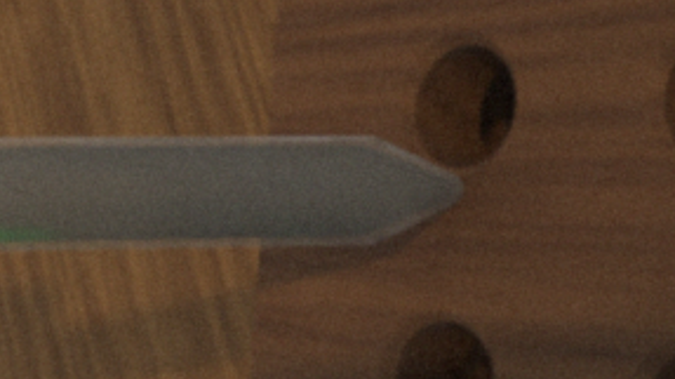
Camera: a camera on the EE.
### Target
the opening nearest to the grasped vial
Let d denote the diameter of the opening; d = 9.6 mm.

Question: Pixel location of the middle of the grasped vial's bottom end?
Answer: (454, 189)

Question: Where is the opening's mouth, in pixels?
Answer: (455, 105)

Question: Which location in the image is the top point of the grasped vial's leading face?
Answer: (455, 175)

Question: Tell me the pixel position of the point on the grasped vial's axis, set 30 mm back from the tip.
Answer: (90, 193)

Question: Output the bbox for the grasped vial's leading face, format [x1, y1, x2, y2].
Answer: [445, 176, 463, 202]

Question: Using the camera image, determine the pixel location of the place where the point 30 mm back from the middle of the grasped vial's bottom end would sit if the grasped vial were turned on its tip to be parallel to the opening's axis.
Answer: (129, 156)

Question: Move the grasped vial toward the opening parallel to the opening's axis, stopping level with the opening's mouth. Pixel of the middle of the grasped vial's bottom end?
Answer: (457, 189)

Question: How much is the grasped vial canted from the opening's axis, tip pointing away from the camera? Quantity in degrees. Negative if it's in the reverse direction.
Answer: -9

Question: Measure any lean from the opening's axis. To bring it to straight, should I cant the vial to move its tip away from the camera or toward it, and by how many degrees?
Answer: Tip away from the camera, 9°

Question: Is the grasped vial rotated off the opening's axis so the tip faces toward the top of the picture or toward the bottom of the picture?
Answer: up

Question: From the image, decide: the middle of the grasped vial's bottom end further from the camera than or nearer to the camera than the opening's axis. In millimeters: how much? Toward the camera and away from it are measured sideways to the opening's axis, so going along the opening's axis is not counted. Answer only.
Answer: nearer, 1.5 mm
